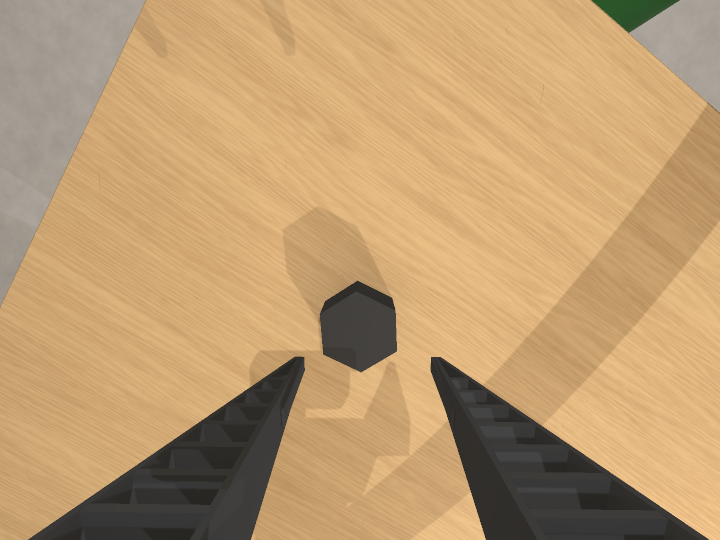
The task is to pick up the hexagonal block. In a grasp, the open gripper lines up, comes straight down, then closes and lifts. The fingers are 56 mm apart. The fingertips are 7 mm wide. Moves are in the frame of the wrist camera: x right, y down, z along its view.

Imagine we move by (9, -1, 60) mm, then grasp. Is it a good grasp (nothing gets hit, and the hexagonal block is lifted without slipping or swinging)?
No.

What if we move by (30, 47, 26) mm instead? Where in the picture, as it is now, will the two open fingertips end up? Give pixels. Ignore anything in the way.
(369, 437) and (476, 438)

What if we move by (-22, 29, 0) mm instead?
(255, 428) and (380, 429)
